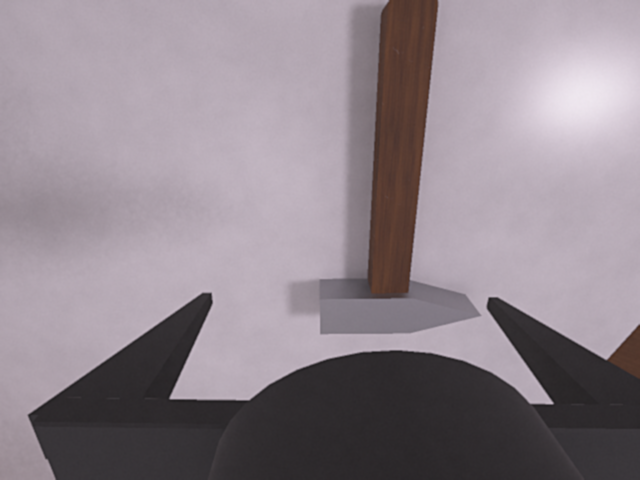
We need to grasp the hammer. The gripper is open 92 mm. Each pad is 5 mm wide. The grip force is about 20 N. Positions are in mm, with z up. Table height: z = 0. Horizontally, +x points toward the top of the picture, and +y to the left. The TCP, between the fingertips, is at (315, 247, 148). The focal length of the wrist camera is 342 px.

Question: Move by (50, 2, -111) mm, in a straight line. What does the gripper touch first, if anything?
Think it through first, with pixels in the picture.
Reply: Path of the gripper's tip: (350, 299) to (334, 122)
Height above the table: 148 mm to 36 mm
Nothing is in the way.
Answer: Nothing

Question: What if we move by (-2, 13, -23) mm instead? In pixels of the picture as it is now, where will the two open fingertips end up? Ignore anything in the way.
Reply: (198, 272) and (428, 276)

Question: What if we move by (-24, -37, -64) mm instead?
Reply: (321, 272) and (492, 274)

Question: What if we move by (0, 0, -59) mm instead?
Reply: (246, 234) and (433, 237)

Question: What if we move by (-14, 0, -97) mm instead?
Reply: (260, 233) and (410, 235)

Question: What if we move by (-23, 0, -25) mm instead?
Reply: (235, 313) and (450, 317)

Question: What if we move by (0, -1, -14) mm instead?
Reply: (225, 277) and (472, 281)

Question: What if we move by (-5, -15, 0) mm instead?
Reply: (259, 310) and (529, 314)
